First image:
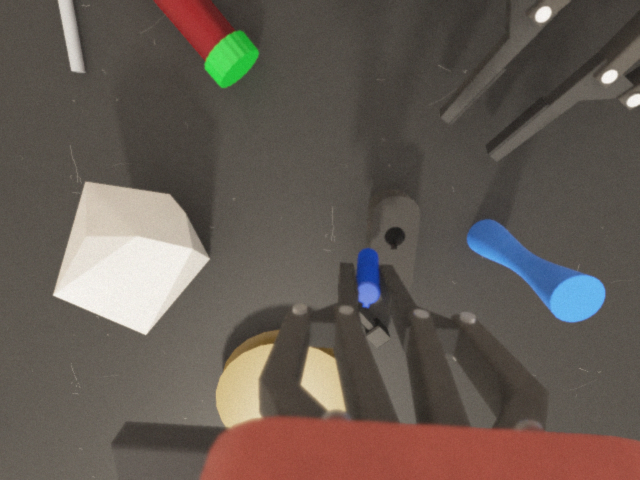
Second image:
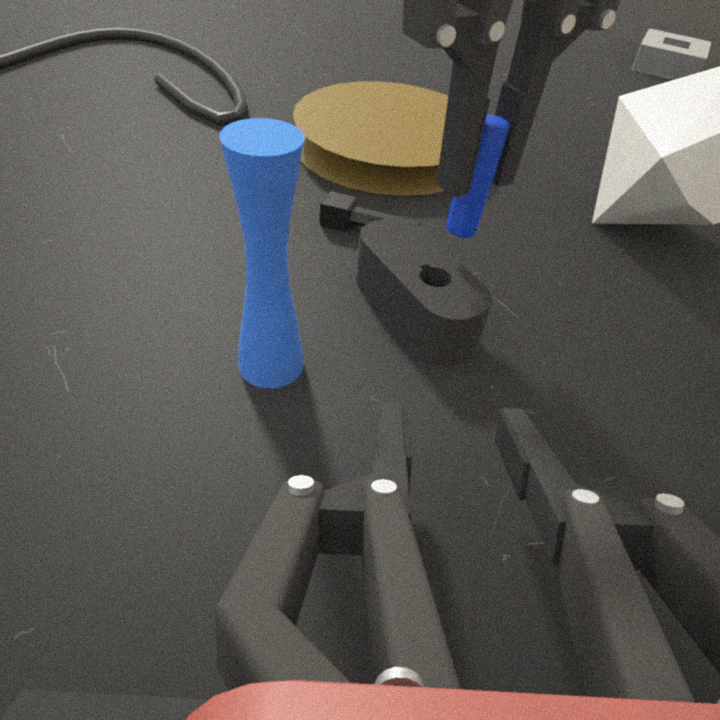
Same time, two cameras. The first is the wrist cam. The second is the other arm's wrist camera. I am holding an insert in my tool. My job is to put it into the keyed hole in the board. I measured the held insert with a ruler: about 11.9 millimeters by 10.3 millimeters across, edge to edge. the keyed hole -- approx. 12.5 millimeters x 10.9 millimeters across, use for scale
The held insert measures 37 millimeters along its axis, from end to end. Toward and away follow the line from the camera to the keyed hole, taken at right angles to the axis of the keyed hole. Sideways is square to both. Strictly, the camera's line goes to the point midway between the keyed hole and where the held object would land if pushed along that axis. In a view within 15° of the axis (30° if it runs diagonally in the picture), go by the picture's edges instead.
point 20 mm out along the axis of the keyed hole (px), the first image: [403, 249]
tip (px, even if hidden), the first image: [367, 256]
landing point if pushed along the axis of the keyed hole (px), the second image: [455, 252]
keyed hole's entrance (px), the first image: [394, 236]
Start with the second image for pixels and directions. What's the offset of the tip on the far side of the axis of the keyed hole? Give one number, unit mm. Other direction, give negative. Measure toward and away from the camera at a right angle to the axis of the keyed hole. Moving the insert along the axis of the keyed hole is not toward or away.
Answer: 16.2
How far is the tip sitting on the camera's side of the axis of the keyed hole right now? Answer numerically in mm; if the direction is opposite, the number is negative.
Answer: -16.2
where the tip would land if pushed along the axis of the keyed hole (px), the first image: [366, 251]
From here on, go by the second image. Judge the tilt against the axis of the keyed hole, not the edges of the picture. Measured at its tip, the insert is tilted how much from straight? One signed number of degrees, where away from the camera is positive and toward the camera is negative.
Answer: -7°
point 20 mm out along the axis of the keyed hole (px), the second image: [446, 224]
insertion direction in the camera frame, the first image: [0.03, -0.31, 0.95]
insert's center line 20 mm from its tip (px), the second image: [477, 174]
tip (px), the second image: [460, 231]
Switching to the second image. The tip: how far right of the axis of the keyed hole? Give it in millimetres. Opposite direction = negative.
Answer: 4.9
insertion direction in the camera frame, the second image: [-0.08, 0.70, 0.71]
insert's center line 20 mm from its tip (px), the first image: [367, 274]
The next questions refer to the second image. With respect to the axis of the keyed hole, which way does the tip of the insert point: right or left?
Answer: left
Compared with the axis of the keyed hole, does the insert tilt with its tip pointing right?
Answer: no
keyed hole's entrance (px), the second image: [435, 276]
